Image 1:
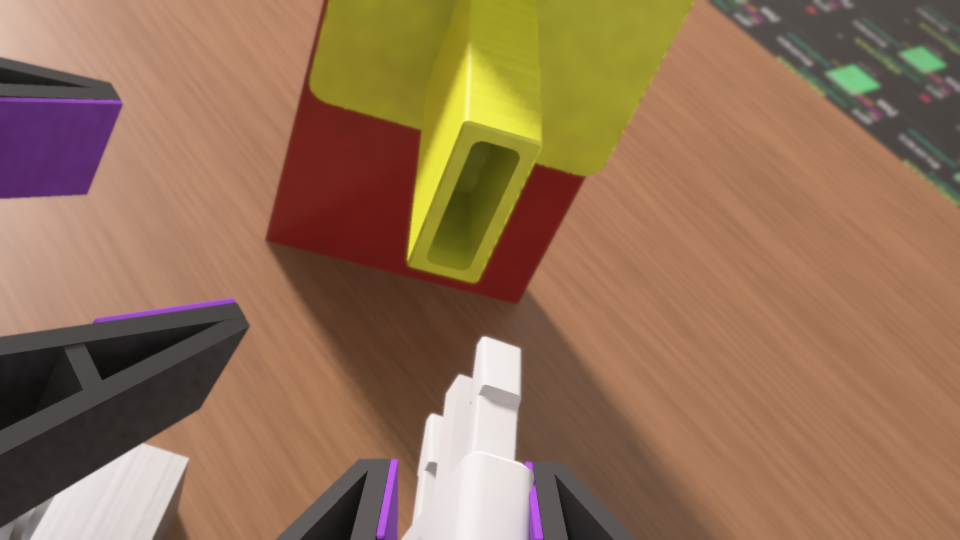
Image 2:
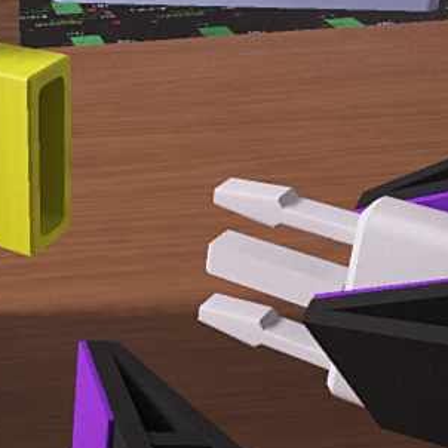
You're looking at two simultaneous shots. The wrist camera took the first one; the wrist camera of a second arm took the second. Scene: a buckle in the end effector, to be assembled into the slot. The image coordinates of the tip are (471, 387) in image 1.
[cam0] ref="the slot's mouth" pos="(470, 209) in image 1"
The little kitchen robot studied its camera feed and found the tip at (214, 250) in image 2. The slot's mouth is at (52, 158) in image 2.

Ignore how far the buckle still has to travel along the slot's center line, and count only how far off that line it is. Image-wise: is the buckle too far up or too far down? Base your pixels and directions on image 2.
Too far down
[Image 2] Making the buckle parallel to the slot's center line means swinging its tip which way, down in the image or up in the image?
down
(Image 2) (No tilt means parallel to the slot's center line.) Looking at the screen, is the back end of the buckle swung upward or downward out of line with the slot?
downward
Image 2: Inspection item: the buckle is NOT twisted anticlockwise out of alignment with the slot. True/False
True
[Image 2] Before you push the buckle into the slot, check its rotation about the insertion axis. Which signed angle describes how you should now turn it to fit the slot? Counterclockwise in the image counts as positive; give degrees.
+4°
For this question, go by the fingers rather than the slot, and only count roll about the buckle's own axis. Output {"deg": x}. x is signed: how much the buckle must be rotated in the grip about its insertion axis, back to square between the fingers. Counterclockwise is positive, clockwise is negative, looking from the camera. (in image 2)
{"deg": 22}
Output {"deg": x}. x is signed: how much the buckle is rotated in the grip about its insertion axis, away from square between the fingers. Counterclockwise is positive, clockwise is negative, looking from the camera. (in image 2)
{"deg": -22}
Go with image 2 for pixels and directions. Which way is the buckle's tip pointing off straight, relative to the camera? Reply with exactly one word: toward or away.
away
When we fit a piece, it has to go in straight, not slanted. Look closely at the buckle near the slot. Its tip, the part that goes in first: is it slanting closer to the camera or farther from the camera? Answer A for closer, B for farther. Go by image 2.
B
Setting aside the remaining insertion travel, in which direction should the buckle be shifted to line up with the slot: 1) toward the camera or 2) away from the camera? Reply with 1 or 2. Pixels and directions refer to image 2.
1
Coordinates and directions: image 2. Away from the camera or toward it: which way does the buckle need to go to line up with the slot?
toward
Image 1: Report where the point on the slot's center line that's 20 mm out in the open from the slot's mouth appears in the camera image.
(466, 315)
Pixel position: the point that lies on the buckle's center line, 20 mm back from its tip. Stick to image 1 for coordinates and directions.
(457, 525)
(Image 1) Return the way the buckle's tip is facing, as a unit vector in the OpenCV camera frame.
[0.07, -0.70, 0.71]
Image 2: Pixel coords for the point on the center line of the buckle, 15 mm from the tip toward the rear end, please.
(326, 287)
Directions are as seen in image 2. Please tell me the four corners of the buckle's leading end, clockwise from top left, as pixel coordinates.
(214, 189), (232, 177), (215, 305), (197, 320)
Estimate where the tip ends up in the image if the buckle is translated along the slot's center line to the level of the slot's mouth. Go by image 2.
(66, 207)
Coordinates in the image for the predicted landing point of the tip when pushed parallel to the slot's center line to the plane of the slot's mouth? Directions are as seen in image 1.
(475, 264)
